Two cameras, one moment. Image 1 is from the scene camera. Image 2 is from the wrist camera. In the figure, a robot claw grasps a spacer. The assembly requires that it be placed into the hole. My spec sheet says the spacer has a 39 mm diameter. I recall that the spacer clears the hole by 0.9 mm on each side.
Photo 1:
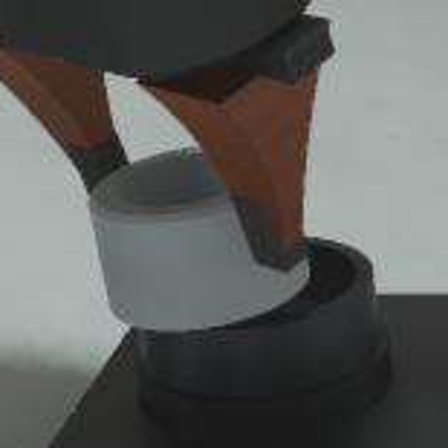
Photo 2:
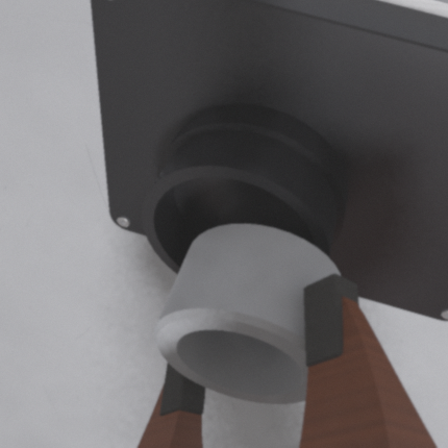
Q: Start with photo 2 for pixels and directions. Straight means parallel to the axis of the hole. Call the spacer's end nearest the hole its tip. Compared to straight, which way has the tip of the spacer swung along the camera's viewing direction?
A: Toward the camera
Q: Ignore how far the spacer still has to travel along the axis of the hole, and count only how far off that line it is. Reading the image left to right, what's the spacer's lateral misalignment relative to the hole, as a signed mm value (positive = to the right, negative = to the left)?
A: +9.9 mm
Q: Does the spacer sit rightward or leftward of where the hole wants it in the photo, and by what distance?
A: Rightward, 9.9 mm
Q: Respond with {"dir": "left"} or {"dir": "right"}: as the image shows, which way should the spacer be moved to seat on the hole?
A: {"dir": "left"}
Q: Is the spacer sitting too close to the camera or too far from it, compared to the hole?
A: Too far
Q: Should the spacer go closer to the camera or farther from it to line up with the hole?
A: Closer
